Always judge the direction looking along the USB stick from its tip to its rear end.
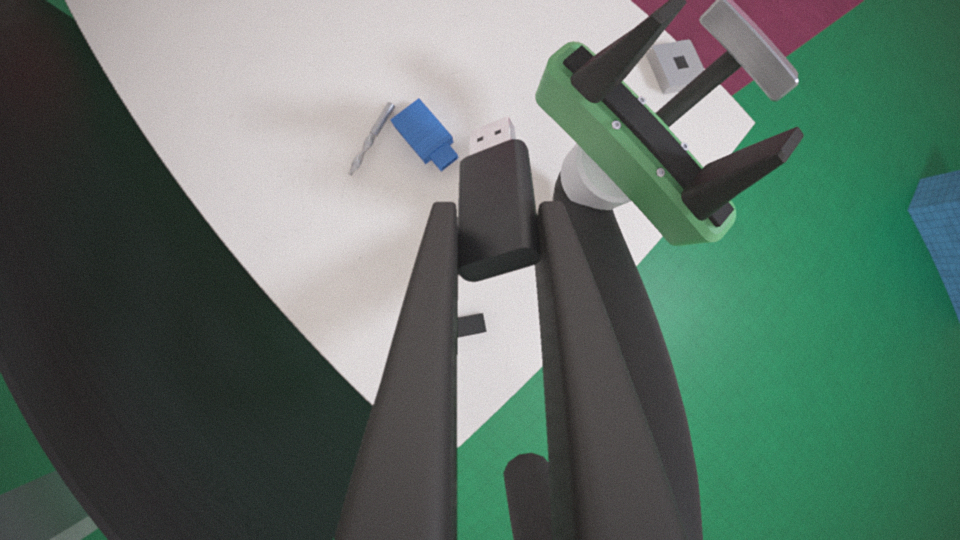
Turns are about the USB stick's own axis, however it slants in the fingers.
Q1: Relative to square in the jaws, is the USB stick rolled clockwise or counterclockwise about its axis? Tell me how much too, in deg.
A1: 28° clockwise
